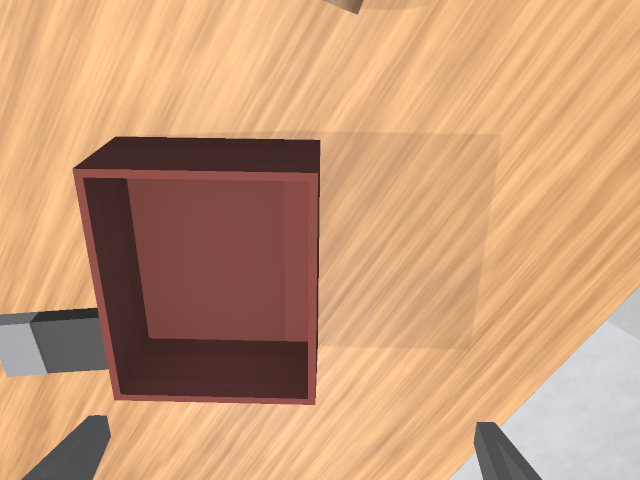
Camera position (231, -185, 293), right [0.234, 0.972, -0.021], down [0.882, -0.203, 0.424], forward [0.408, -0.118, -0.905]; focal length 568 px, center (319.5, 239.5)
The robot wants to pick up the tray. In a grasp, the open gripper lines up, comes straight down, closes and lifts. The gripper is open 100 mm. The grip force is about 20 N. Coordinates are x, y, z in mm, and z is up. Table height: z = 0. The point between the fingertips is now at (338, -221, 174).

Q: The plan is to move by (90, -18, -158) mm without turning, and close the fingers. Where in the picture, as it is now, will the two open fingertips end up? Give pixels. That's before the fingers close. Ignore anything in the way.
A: (233, 352) and (401, 354)

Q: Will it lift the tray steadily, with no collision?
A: No.

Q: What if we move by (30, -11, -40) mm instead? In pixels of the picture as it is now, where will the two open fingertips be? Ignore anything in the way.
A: (153, 414) and (430, 419)

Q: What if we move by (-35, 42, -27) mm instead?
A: (234, 241) and (589, 245)
